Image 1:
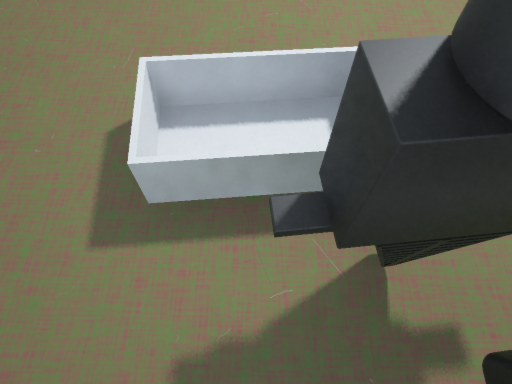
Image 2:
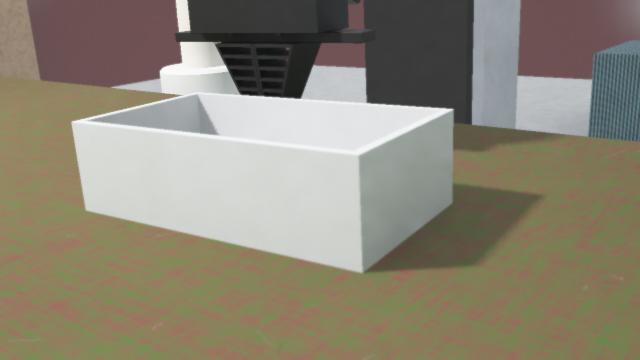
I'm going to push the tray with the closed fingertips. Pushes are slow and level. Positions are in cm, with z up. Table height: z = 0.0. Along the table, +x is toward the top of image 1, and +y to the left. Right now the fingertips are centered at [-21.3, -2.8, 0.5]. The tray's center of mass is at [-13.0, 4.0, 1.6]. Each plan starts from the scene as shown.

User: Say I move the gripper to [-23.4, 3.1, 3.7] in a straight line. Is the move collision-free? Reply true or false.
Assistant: true

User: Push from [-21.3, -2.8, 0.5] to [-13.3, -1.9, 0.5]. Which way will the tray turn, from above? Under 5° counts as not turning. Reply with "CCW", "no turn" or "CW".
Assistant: CCW

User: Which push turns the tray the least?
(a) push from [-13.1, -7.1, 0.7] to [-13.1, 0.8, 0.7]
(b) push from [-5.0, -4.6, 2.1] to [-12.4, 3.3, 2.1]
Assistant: (a)
